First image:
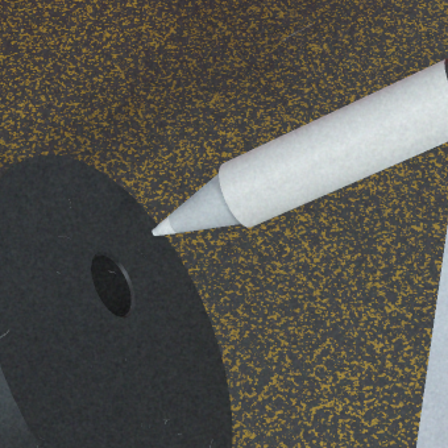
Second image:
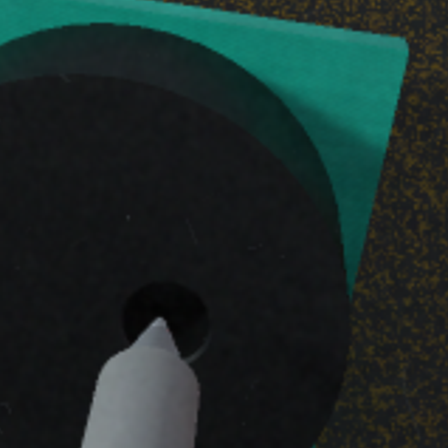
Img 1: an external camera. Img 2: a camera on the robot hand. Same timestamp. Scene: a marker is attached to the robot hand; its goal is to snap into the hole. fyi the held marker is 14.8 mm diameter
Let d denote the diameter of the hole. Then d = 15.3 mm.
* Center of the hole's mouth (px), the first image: (113,284)
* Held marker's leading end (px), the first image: (154,232)
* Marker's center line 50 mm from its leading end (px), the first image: (355,142)
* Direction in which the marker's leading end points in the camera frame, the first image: [-0.84, 0.33, 0.43]
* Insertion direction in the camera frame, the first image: [-0.83, 0.34, 0.44]
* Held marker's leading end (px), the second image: (160,322)
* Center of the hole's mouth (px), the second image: (165,325)
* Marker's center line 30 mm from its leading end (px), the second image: (142,421)
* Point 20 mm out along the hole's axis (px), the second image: (156,380)
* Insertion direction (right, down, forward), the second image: [0.14, -0.44, 0.89]
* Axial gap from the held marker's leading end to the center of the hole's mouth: 19 mm
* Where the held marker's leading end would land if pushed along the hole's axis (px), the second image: (169,271)
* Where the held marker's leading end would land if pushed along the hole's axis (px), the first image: (85,264)
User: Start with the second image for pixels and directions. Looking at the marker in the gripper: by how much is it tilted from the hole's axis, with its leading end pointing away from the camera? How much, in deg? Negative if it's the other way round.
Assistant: -1
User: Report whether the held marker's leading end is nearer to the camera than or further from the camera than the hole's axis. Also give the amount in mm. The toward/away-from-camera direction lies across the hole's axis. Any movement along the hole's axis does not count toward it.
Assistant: Nearer, 10 mm
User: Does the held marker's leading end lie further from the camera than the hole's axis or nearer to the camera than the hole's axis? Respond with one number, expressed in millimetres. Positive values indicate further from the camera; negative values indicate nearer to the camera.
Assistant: -10
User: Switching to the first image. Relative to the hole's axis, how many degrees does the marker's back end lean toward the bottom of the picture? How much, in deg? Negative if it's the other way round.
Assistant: +1
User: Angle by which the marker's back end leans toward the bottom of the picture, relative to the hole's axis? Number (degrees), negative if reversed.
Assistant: +1
